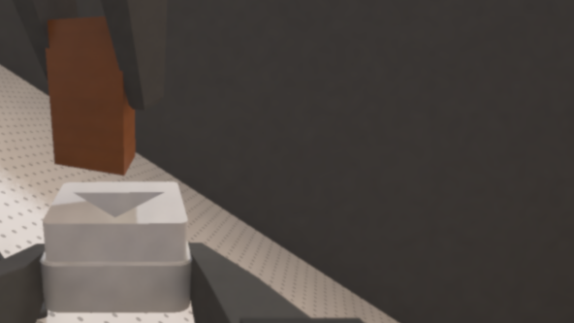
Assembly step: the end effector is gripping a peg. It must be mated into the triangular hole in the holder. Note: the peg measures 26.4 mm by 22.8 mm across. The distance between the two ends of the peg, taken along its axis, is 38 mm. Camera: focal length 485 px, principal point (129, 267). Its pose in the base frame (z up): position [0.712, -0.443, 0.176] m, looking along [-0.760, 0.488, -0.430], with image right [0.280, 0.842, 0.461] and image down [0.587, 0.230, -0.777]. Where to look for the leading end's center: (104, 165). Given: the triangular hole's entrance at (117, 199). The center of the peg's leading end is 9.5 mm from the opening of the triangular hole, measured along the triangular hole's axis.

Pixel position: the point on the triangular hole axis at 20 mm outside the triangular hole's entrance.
(116, 130)
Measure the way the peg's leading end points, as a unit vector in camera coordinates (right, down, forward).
[0.01, 0.91, 0.41]
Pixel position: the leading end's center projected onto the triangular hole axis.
(117, 168)
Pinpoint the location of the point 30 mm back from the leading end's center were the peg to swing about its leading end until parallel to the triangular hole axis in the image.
(100, 53)
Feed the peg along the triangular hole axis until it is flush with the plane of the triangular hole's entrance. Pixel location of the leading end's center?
(105, 196)
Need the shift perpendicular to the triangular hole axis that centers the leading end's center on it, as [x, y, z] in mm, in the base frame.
[5.0, 1.7, 2.1]
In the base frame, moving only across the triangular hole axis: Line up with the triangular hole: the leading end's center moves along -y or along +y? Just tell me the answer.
+y
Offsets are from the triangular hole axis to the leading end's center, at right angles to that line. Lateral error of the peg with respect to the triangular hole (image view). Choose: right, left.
Left
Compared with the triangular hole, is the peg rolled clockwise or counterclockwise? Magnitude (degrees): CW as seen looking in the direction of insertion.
Counterclockwise, 24 degrees
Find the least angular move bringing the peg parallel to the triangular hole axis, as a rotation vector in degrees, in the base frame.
[0, 0, 0]
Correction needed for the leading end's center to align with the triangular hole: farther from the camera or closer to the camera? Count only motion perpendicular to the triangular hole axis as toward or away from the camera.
Closer
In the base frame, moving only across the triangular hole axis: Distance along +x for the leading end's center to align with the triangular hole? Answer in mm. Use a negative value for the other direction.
5.0
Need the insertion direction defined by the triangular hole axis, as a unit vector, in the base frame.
[0.23, 0.42, -0.88]
